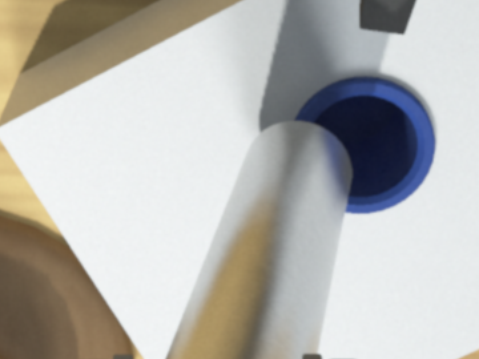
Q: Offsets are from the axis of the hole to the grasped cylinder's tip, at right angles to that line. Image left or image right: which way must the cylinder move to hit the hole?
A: Image right

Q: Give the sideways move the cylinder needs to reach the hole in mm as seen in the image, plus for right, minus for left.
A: +11.1 mm

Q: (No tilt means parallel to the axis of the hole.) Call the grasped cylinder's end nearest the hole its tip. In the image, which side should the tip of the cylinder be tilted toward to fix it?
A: Left
